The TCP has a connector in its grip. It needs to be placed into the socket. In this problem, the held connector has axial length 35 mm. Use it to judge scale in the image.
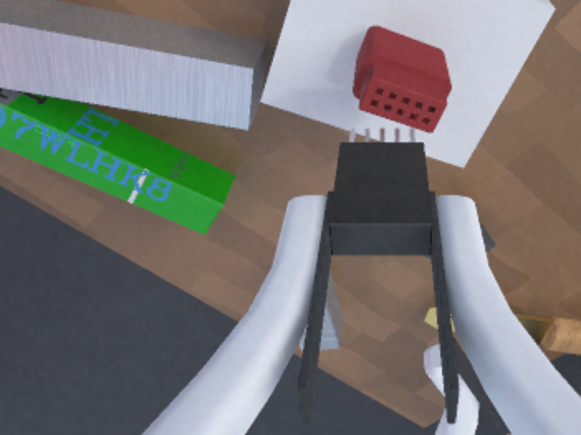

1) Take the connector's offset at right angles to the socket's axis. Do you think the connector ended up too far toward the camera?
No

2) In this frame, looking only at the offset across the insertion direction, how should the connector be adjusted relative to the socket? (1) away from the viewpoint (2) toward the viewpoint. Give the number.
2

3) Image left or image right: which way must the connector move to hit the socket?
Image right

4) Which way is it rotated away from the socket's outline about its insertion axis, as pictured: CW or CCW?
CCW

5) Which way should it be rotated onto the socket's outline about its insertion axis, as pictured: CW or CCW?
CW
